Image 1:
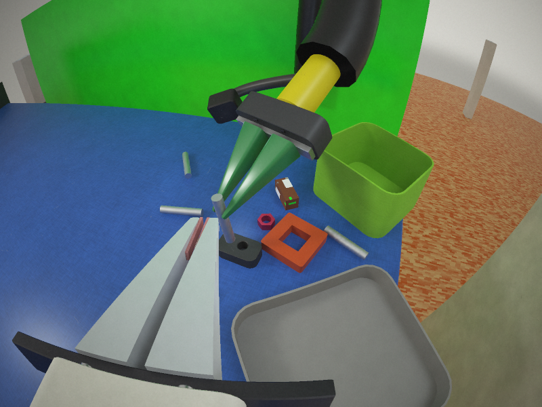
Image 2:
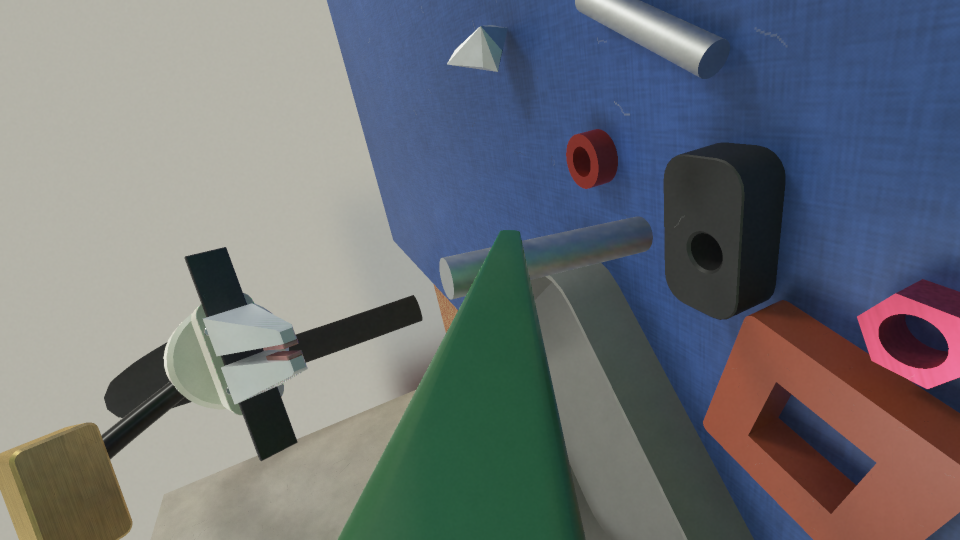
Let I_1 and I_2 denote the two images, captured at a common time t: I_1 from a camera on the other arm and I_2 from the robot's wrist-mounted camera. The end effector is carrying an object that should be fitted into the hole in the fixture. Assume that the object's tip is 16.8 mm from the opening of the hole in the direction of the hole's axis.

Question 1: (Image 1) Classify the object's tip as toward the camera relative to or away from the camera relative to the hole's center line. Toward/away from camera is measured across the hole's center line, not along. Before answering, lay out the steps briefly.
Image 1: tip at (230, 239), hole at (242, 245)
Image 2: tip at (639, 234), hole at (703, 252)
Let g be the gap along the axis, d the offset away from image 1's camera, and s the offset to the right in image 1
s ≈ -12.2 mm
In image 1 it looks 8.1 mm out along the axis: 0.58 g + 0.81 d + 0.03 s = 8.1
In image 2 it looks 13.7 mm out along the axis: 0.74 g - 0.67 d - 0.01 s = 13.7
Solving: g = 16.9 mm, d = -1.6 mm
Final answer: Toward

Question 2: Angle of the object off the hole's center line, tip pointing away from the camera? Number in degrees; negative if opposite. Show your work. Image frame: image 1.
If it were straight, the object would be seen about 37° from end-on
It's seen about 41° from end-on
Its back end leans 41 - 37 = 4° away from the camera, so its tip points toward the camera
Final answer: -4

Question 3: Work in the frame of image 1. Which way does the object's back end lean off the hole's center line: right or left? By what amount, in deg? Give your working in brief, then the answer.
Tip at (230, 239)
50 mm back along its center line: (219, 206)
If it were straight, that would be at (224, 207)
The difference has a component of 4.8 px left
At about 1.05 px/mm, that's 4.8 / 1.05 = 4.6 mm
Its back end leans asin(4.6 / 50) = 5° that way, so its tip points right
Final answer: Left, 5°
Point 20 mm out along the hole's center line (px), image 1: (241, 234)
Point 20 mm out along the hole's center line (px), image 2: (652, 273)
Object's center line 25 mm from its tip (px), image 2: (568, 250)
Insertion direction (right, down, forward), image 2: [0.90, -0.31, 0.31]
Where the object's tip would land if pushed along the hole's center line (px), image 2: (682, 218)
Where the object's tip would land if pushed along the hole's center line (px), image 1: (232, 248)

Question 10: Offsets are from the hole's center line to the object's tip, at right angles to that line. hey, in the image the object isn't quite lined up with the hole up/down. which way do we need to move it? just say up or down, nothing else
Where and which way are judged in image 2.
down

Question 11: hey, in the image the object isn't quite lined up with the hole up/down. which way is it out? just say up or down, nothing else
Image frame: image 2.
up

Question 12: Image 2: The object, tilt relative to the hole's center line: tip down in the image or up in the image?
Down

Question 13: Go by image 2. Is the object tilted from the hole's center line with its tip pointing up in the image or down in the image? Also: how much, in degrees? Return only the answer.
Down, 5°

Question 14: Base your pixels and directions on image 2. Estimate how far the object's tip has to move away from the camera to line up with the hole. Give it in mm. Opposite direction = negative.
-2.5

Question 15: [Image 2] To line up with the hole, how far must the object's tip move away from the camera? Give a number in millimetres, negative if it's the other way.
-2.5
